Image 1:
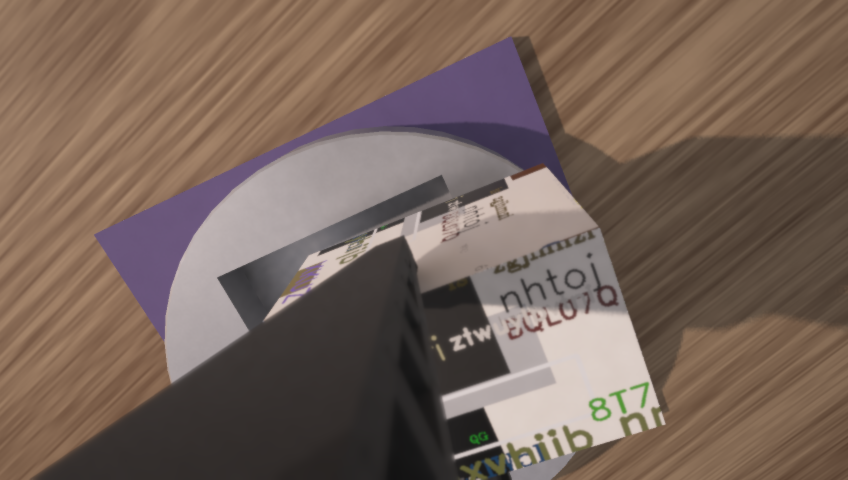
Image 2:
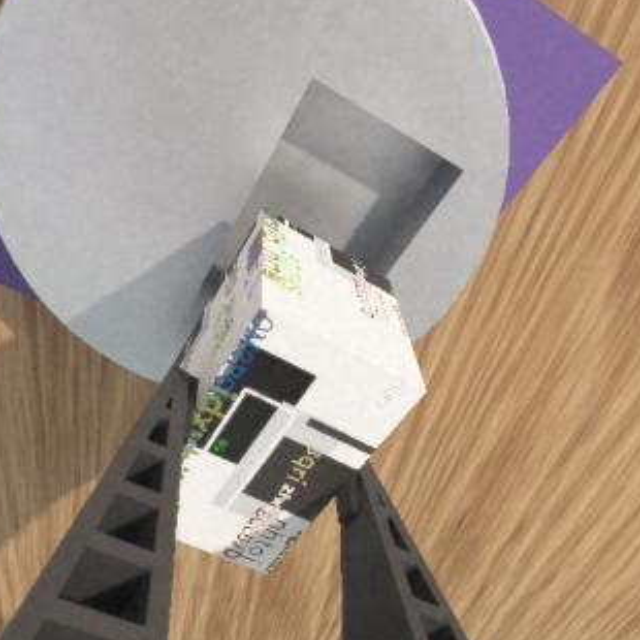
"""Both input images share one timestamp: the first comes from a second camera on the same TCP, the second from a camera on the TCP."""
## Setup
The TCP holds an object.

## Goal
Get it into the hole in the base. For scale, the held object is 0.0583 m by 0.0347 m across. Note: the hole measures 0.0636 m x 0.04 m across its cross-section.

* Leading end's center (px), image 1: (449, 275)
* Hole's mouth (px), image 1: (362, 293)
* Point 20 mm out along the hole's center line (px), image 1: (355, 326)
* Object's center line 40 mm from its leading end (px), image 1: (450, 366)
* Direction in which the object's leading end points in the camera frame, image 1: [0.04, -0.32, 0.95]
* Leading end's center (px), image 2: (265, 340)
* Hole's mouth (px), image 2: (316, 243)
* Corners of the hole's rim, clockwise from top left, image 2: (312, 77), (464, 170), (318, 366), (189, 306)
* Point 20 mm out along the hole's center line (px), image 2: (317, 285)
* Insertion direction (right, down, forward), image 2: [0.03, -0.67, 0.74]
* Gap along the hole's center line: 12.0 mm
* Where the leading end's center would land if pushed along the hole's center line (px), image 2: (267, 314)
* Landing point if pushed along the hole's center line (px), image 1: (446, 260)
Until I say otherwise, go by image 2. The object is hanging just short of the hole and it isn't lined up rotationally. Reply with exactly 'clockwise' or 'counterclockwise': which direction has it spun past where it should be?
clockwise
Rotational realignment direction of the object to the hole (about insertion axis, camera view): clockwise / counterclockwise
counterclockwise
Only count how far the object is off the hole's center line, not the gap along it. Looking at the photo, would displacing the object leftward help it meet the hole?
No
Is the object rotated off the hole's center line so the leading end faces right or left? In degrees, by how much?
Left, 2°
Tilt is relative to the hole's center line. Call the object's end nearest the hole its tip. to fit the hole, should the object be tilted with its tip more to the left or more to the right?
right
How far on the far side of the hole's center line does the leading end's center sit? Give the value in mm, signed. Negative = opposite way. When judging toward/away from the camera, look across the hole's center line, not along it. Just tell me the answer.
20.5
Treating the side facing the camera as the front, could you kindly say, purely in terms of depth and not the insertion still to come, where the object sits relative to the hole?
Behind it
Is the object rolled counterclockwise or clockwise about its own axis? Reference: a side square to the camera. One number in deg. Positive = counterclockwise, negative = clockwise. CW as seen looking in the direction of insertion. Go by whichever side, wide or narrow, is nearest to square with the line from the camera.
-30
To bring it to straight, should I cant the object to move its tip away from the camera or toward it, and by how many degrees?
Tip toward the camera, 5°
